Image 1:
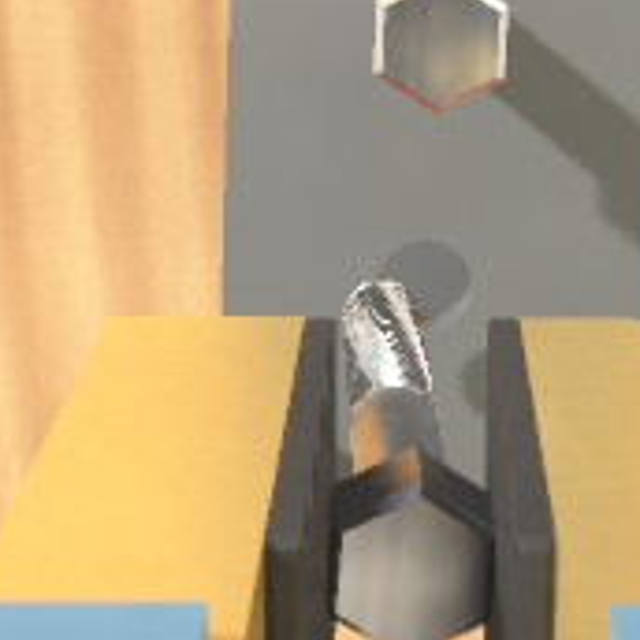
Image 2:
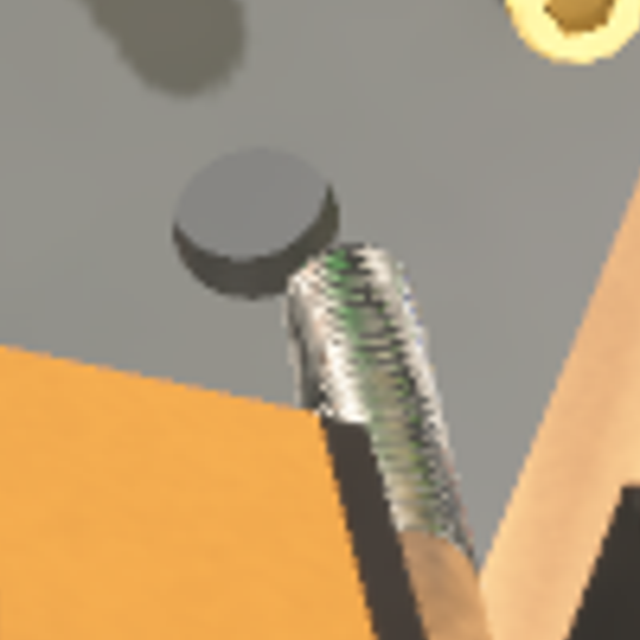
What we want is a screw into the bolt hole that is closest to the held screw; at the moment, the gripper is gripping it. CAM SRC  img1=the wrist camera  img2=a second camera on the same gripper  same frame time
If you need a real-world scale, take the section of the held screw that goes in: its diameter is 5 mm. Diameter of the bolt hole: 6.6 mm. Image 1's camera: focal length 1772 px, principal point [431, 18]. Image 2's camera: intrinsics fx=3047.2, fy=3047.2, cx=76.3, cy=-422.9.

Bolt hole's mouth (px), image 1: [425, 286]
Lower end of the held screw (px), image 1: [380, 313]
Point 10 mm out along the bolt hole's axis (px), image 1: [425, 336]
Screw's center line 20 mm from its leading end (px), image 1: [395, 434]
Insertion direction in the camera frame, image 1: [-0.01, -0.17, 0.98]
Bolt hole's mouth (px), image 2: [256, 224]
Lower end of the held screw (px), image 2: [349, 299]
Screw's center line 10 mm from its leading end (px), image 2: [376, 444]
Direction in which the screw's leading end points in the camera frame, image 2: [-0.01, -0.27, 0.96]
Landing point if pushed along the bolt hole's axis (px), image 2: [330, 235]
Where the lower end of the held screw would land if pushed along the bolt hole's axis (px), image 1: [381, 289]

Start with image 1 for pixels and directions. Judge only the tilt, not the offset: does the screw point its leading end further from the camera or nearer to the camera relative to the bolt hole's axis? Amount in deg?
0 degrees

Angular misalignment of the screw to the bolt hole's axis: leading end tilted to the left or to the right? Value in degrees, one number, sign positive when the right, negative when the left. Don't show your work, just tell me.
-4

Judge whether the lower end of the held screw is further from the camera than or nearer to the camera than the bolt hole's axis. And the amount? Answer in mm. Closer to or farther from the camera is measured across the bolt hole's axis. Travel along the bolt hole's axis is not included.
0.3 mm further

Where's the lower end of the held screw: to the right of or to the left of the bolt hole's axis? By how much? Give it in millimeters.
3.0 mm left

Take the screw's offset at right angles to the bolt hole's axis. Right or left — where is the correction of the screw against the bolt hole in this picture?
Right

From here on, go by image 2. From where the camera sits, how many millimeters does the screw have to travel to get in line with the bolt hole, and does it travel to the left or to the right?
2.7 mm, to the left
